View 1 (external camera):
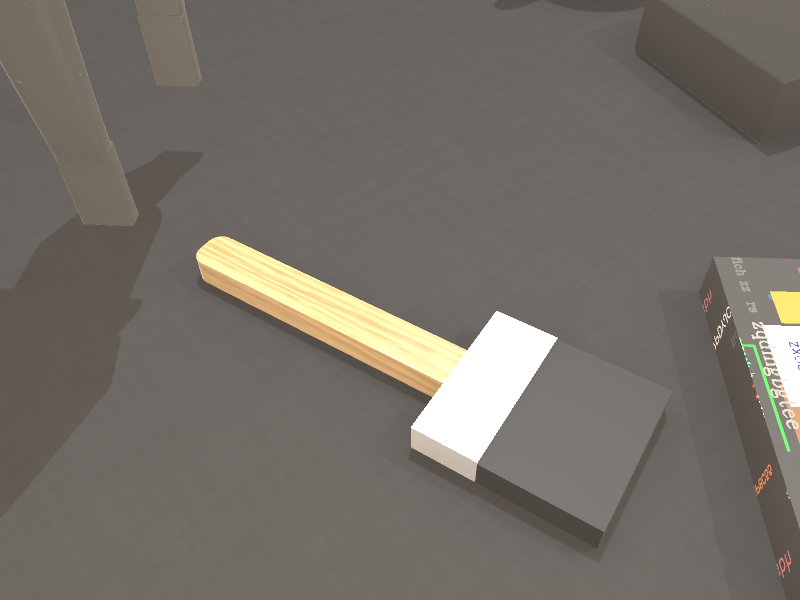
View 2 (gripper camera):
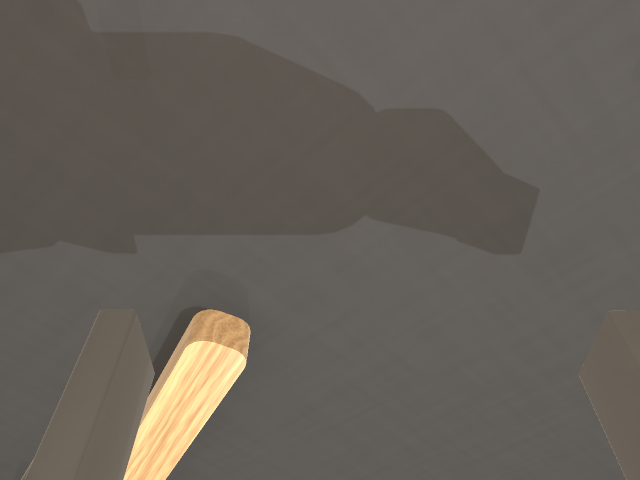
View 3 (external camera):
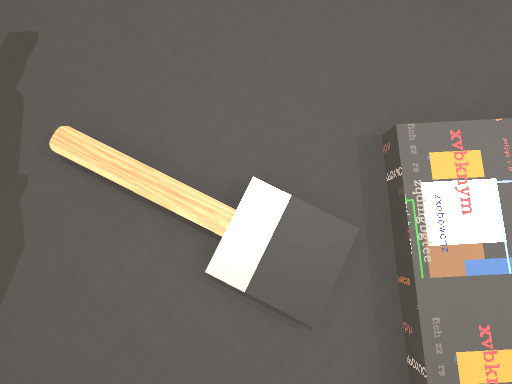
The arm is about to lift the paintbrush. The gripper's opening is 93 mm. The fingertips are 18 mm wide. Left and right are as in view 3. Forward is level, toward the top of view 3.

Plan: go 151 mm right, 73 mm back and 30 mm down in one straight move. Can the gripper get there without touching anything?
No
